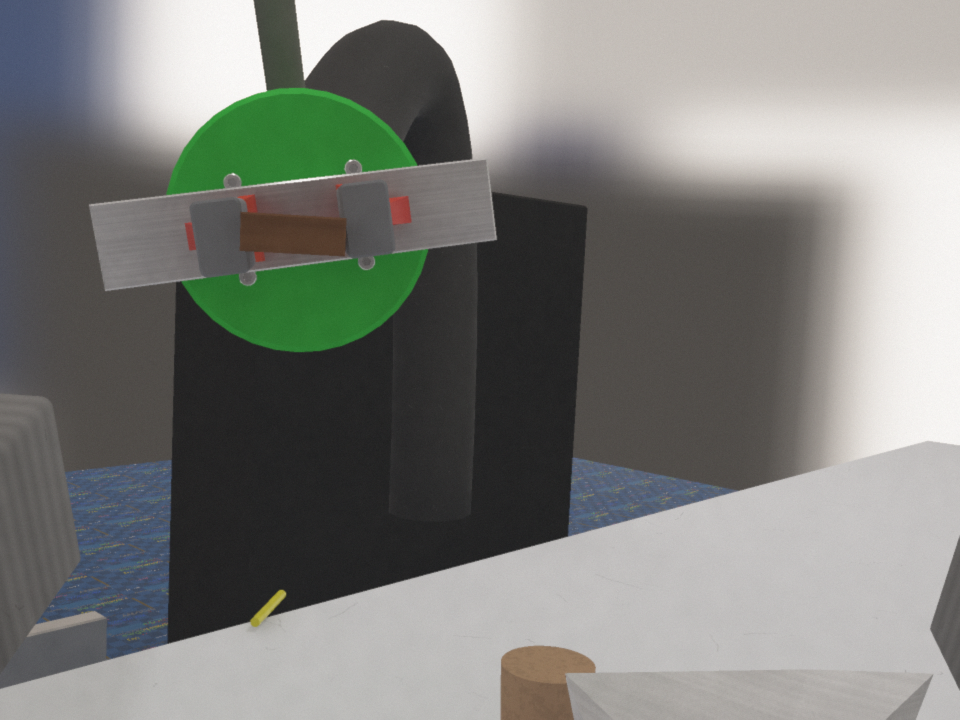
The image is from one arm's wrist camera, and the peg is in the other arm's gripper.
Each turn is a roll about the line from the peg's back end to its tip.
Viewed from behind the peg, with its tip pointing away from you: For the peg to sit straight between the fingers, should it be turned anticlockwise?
no
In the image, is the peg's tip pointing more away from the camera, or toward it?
toward
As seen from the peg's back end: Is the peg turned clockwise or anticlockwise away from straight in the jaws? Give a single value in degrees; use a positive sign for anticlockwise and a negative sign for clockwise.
10
